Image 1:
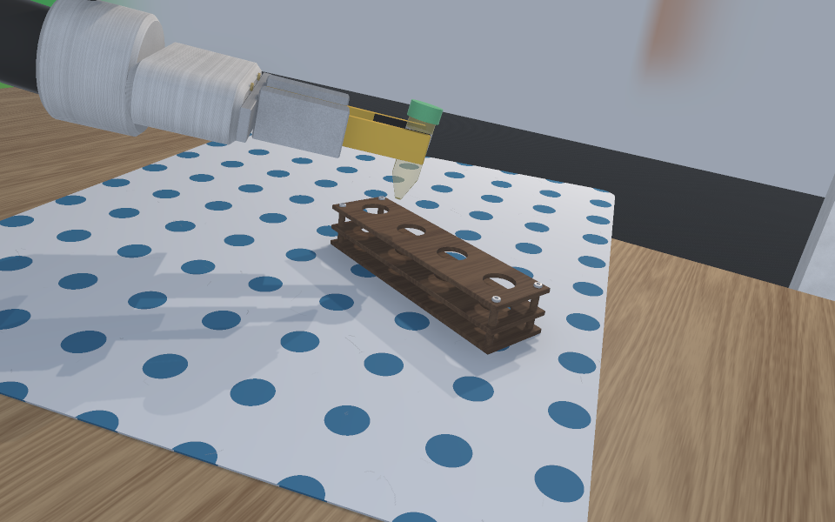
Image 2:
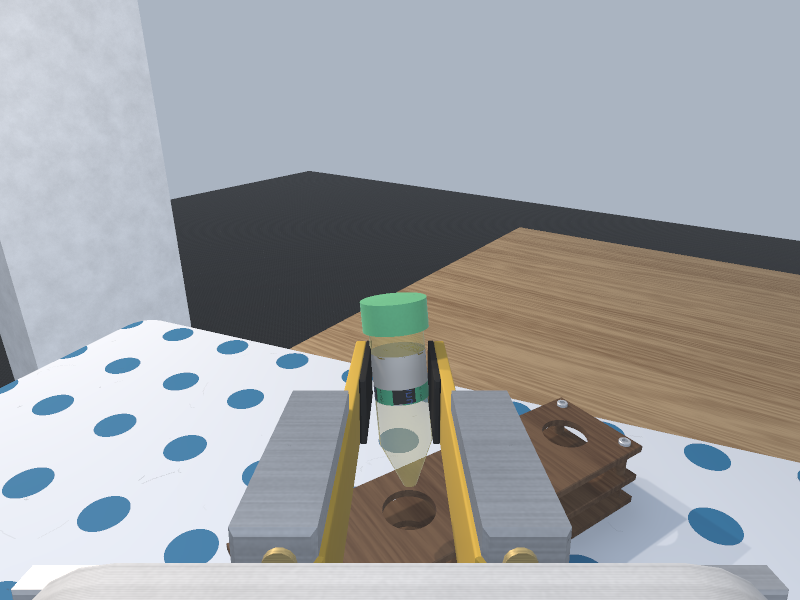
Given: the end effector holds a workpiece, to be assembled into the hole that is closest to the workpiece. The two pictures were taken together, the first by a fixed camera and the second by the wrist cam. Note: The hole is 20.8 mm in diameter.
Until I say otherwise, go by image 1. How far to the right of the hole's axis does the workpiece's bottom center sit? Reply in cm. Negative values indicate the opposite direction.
-1.2
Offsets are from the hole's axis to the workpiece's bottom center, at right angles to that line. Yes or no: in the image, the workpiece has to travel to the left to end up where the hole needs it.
No
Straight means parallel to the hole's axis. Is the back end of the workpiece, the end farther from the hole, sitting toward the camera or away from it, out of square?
Away from it
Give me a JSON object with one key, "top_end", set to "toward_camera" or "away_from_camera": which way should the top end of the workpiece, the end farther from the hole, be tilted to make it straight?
{"top_end": "toward_camera"}
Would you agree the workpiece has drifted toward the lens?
Yes
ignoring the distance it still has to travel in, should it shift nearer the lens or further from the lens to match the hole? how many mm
further from the lens, 1 mm
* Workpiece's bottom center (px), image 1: x=397, y=198
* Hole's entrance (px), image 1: x=411, y=229
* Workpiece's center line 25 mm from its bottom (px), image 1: x=408, y=163
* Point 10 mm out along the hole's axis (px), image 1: x=412, y=216
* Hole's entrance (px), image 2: x=409, y=509
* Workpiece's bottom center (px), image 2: x=409, y=483
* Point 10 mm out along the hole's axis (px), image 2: x=409, y=488
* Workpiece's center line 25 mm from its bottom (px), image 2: x=403, y=416
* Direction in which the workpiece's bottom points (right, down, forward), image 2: [0.09, 0.98, 0.19]
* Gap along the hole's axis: 2.3 cm
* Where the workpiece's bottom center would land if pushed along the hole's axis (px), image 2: x=409, y=532
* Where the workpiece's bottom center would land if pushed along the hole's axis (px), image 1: x=395, y=228
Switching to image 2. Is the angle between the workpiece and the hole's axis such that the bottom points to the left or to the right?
Right
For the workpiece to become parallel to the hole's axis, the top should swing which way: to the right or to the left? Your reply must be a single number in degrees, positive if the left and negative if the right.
-5.3
